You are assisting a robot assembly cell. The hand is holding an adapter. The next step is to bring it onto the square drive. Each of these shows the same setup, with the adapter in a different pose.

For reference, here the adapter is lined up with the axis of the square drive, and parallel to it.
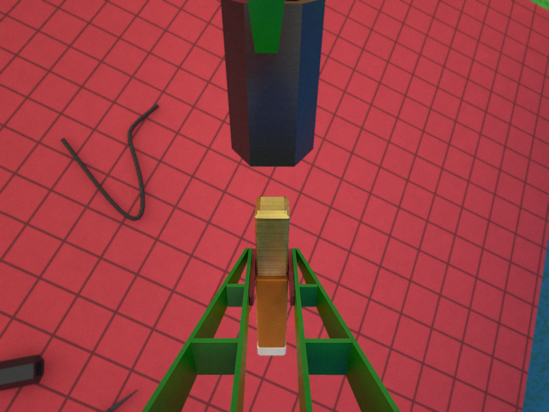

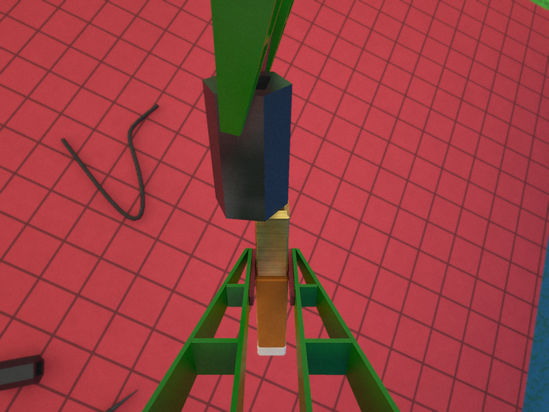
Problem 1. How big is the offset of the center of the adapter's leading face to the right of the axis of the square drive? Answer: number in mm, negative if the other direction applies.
-7.7

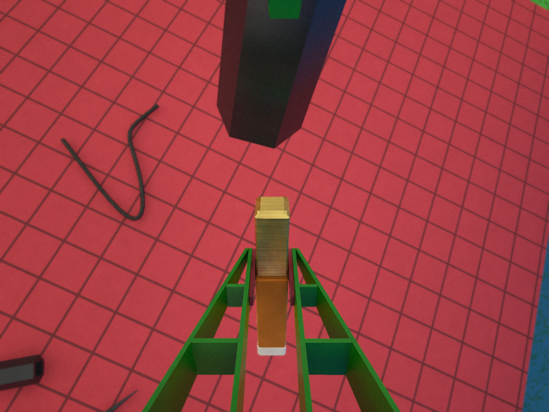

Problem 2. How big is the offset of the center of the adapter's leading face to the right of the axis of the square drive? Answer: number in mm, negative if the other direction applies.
-4.3

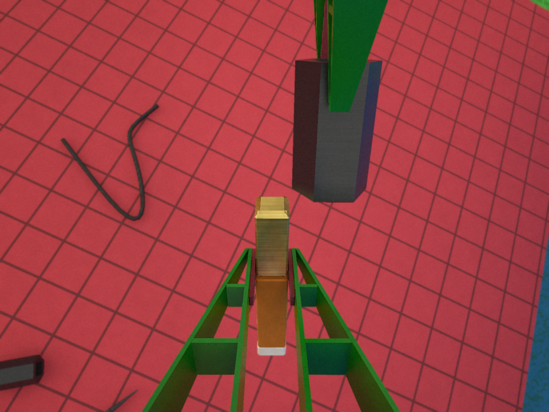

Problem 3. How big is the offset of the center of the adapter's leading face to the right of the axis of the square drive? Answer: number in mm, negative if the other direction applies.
20.4

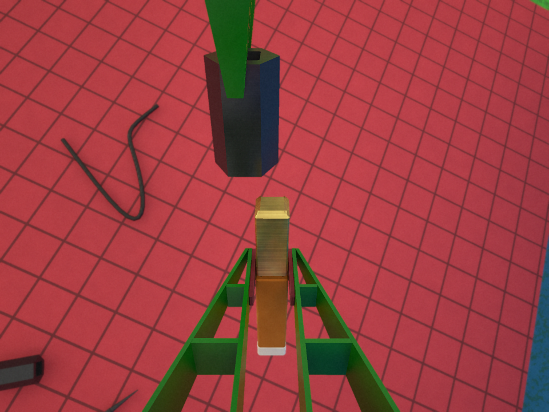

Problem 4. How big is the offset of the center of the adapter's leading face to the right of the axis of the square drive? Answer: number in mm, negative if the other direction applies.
-9.7

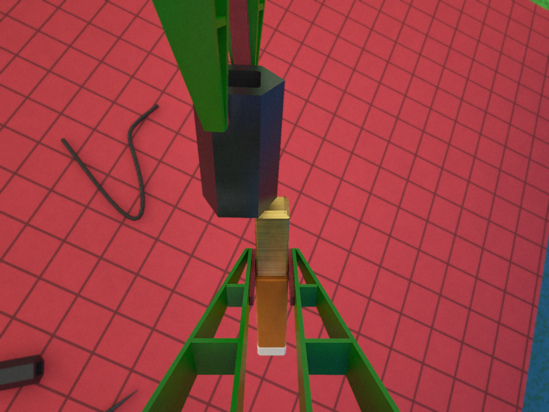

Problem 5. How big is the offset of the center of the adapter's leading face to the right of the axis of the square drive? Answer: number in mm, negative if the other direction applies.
-11.8

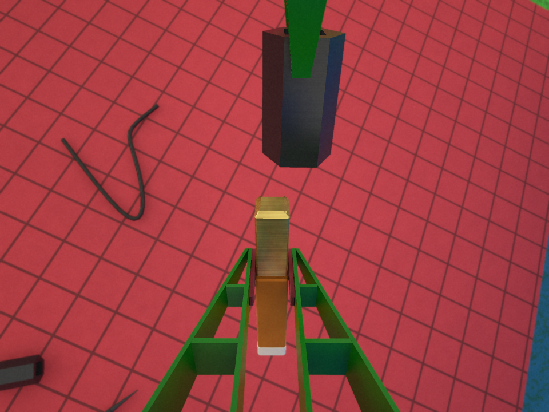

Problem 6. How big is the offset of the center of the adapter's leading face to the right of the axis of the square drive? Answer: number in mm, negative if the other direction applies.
8.7

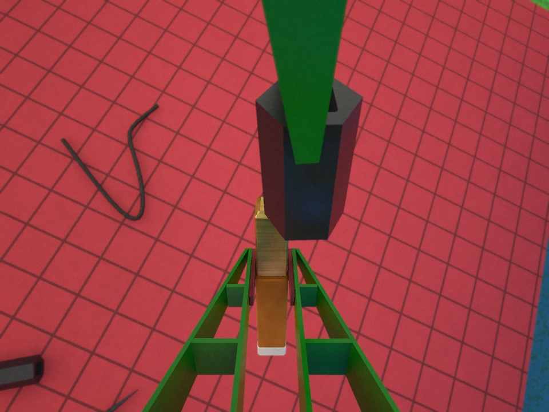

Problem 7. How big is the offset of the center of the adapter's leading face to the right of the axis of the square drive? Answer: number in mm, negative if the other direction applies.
11.4
